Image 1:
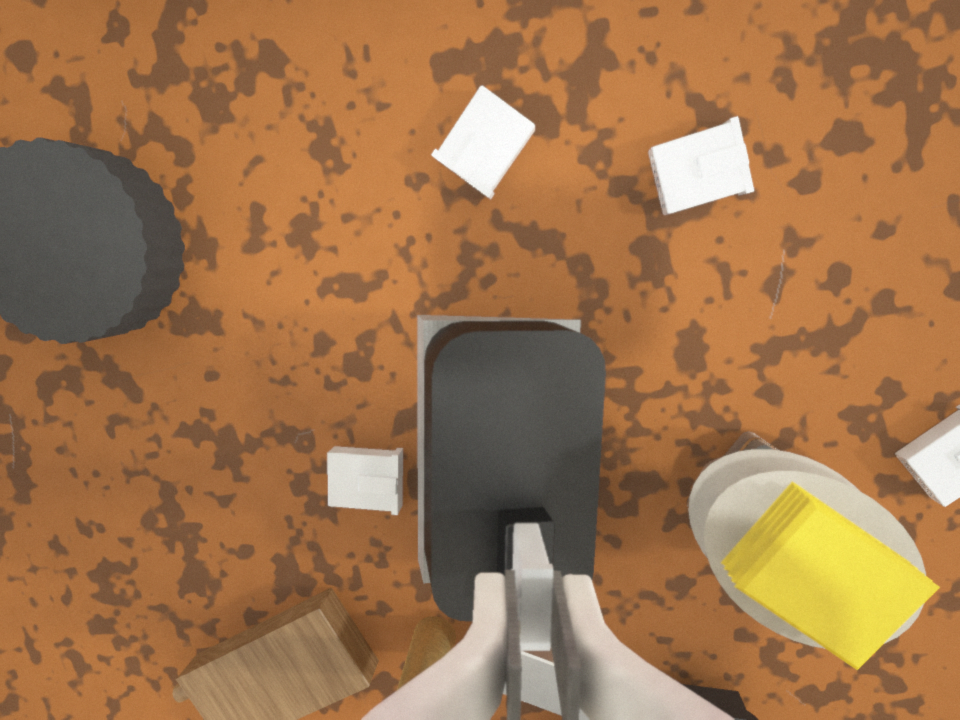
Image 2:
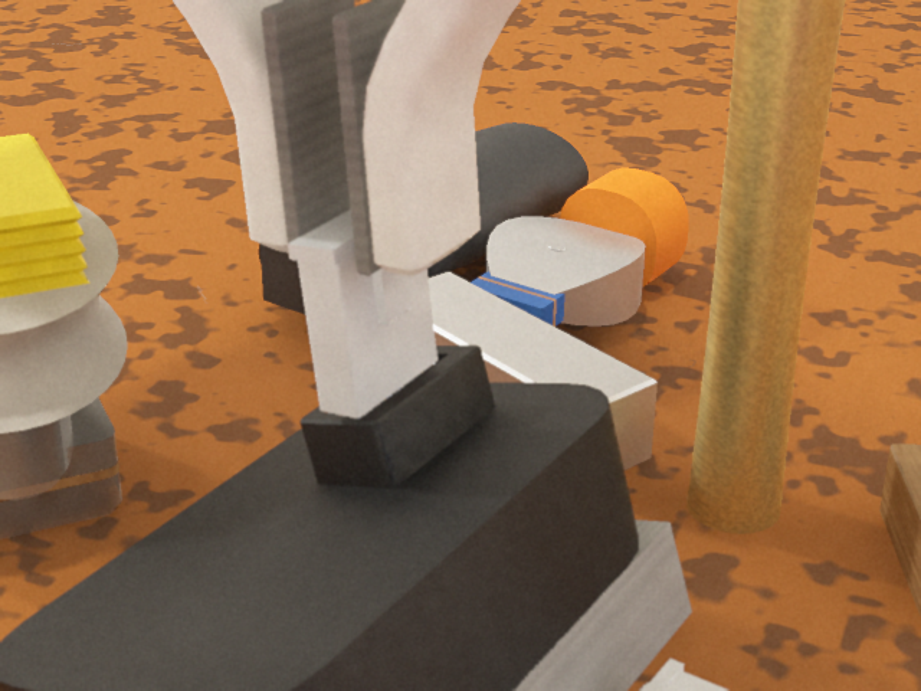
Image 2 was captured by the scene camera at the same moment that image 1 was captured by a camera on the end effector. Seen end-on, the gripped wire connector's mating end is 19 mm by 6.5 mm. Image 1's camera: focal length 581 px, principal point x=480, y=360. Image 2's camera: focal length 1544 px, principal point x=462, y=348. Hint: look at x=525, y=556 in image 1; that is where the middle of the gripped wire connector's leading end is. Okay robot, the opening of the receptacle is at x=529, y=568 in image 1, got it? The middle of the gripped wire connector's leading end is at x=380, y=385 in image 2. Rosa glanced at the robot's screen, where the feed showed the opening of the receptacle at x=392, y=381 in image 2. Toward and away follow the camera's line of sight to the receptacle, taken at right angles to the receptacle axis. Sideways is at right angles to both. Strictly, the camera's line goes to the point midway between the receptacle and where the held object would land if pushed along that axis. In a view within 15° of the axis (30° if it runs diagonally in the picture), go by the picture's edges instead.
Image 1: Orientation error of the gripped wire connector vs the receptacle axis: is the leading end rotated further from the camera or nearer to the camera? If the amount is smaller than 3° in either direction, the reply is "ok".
further
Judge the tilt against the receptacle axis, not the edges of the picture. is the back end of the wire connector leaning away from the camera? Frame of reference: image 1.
no
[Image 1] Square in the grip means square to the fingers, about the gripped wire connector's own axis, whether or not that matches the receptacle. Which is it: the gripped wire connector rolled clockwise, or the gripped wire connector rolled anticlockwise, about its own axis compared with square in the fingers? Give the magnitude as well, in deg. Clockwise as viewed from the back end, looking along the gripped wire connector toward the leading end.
0.0°
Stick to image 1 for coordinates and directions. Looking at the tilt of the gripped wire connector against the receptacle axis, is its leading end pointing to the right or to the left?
right
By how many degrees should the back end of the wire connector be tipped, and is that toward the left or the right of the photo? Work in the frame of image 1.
8.1°, toward the right.
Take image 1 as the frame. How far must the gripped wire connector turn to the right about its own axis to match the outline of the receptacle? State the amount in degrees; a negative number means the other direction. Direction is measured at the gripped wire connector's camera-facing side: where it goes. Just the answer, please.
0.4
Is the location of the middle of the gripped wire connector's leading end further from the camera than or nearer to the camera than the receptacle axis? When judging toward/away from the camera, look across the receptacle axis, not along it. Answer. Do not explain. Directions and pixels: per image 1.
nearer
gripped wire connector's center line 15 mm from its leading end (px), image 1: x=531, y=588
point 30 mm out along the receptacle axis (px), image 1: x=566, y=641
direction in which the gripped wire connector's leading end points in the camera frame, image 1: [-0.03, -0.19, 0.98]
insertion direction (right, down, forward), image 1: [-0.19, -0.19, 0.96]
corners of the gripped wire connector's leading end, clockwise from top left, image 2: x=318, y=412, x=400, y=354, x=439, y=361, x=359, y=420
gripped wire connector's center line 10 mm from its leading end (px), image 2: x=371, y=317
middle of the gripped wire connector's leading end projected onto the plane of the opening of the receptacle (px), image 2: x=383, y=394
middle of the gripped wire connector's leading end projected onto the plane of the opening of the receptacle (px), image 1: x=524, y=553
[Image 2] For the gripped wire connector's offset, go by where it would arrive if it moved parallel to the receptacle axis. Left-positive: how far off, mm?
1.7 mm
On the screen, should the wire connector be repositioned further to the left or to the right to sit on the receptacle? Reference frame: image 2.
It should be repositioned further to the right.
